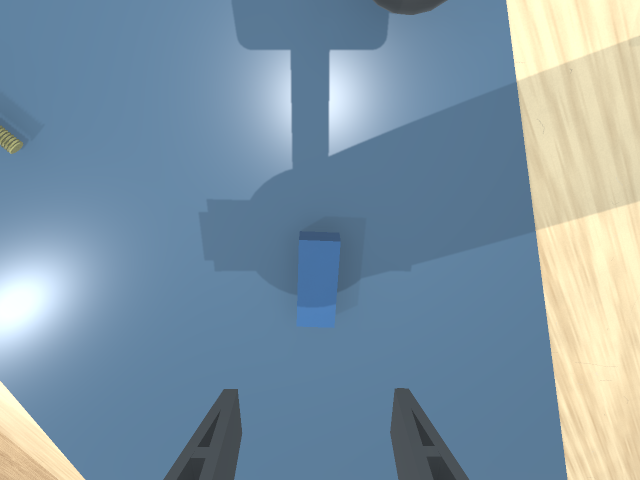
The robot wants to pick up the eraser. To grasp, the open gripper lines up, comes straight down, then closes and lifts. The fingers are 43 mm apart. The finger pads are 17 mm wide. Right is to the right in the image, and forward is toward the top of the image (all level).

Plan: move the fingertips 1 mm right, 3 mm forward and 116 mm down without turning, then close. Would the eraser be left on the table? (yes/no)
no
